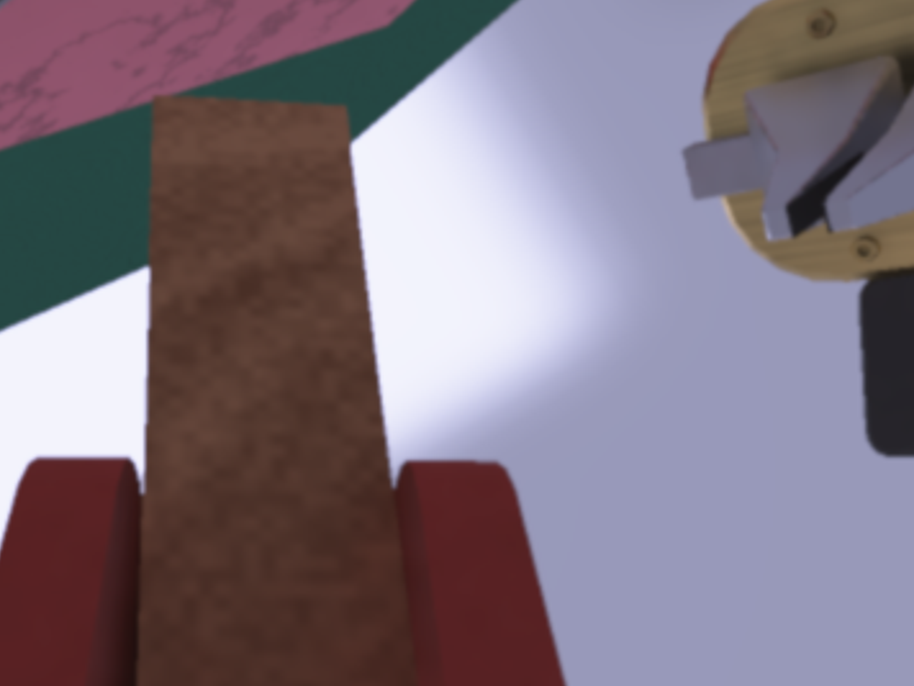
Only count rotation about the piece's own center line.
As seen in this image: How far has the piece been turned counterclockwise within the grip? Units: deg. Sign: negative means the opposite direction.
-5
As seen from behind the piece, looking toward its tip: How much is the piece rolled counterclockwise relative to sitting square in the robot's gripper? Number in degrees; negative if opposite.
-5
